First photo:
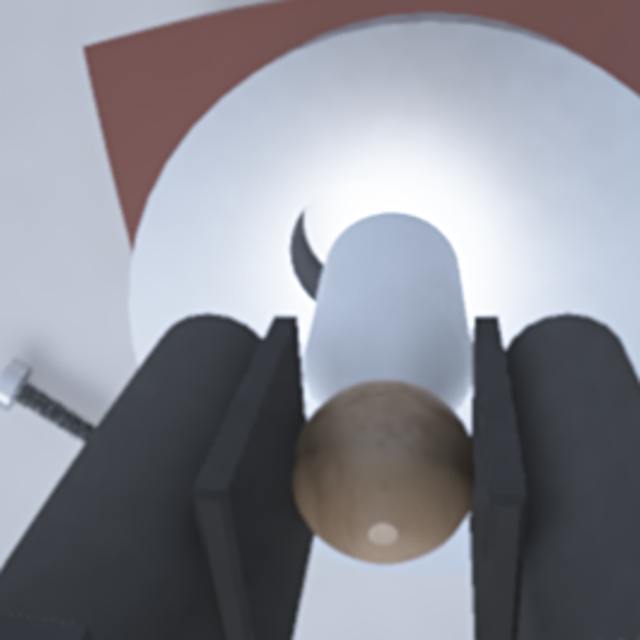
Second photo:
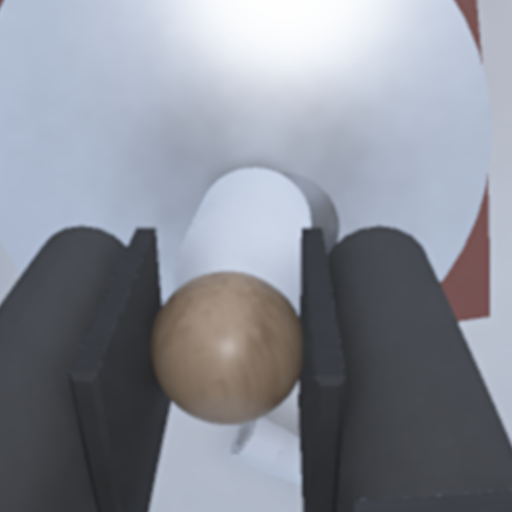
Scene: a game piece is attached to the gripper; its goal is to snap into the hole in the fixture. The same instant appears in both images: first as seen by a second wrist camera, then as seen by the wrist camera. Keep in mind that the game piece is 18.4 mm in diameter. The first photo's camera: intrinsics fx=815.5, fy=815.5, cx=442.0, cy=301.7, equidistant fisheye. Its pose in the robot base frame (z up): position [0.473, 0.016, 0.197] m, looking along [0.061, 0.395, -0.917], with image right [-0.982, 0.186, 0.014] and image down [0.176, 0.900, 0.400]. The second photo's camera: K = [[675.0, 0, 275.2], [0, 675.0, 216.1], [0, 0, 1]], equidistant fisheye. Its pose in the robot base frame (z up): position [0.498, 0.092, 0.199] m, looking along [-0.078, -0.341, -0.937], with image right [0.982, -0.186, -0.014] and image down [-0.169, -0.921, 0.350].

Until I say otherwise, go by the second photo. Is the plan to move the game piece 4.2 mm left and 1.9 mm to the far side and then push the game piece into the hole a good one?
Not yet. That move goes the wrong way. Tilt the game piece's rear end 2° to the far side, pivoting on its leading end. Move the game piece 4.2 mm right and 1.9 mm to the far side. Then guide it straight in.
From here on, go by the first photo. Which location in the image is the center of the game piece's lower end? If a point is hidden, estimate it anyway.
x=392, y=273
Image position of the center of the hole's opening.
x=362, y=253
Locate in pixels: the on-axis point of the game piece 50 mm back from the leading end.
x=383, y=526
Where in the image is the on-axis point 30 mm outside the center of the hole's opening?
x=340, y=354
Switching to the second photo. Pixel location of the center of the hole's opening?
x=279, y=229
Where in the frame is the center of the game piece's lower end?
x=254, y=221
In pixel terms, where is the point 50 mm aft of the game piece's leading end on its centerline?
x=220, y=384
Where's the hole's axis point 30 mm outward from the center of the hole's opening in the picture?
x=277, y=315
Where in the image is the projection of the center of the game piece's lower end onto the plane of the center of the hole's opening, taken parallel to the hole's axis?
x=255, y=217
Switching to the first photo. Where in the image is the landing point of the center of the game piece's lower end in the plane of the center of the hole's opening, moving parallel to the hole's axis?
x=392, y=268
